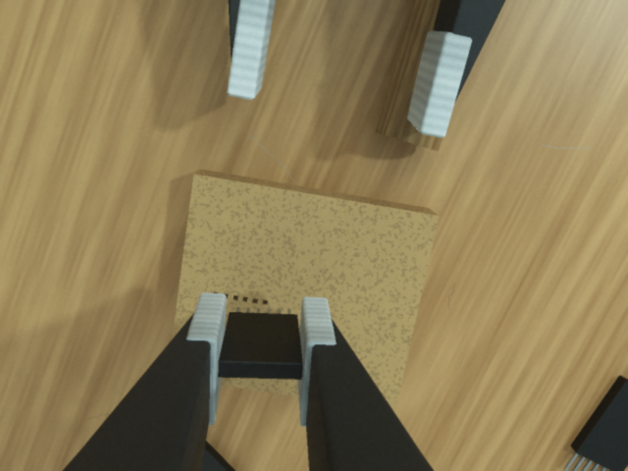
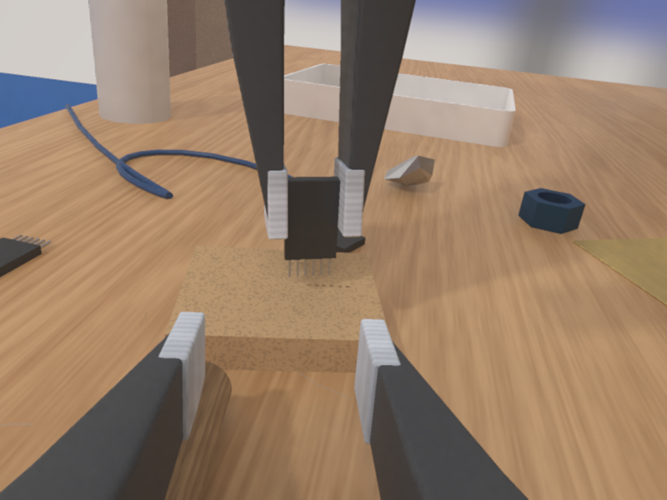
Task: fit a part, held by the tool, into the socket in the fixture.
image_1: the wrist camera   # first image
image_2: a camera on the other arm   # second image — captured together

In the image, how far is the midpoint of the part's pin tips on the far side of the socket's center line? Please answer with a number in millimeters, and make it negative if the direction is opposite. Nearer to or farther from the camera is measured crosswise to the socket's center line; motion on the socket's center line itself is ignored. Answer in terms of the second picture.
0

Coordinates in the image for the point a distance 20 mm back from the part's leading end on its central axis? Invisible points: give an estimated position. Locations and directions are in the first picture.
[261, 343]

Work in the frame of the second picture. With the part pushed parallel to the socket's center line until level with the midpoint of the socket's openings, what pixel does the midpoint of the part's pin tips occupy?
[308, 283]

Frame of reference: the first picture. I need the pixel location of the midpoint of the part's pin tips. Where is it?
[263, 309]

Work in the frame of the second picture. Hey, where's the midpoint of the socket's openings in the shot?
[328, 285]

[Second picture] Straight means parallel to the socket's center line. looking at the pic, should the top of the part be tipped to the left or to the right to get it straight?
right

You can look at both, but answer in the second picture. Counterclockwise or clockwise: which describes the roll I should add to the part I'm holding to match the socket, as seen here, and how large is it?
Clockwise, 6°.

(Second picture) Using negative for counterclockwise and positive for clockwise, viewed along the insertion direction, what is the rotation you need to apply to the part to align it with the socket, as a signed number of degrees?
+6°

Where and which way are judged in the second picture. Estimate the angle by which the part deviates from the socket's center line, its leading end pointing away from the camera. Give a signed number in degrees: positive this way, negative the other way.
0

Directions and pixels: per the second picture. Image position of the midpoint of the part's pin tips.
[309, 275]

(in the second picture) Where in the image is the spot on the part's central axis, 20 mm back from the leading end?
[311, 218]

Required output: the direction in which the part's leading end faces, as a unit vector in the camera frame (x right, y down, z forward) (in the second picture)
[-0.05, 0.90, 0.44]

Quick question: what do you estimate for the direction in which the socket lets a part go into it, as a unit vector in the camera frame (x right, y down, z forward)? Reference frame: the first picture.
[-0.03, -0.21, 0.98]

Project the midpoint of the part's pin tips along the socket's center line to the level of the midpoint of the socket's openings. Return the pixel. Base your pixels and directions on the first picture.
[264, 305]

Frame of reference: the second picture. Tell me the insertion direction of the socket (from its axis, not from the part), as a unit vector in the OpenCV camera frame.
[-0.09, 0.89, 0.44]

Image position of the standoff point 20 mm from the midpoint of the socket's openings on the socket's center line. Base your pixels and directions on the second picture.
[334, 229]

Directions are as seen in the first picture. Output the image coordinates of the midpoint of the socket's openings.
[240, 298]

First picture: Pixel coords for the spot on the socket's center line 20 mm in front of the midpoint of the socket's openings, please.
[230, 329]

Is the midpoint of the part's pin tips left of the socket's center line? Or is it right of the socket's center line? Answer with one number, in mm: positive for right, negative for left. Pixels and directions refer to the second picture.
-6
